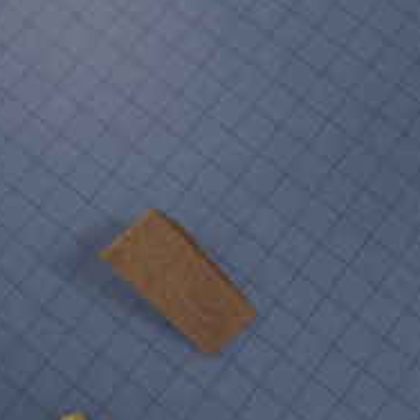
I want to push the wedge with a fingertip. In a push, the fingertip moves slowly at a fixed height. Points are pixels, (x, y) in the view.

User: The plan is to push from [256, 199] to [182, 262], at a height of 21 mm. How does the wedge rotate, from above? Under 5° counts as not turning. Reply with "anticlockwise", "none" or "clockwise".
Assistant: none
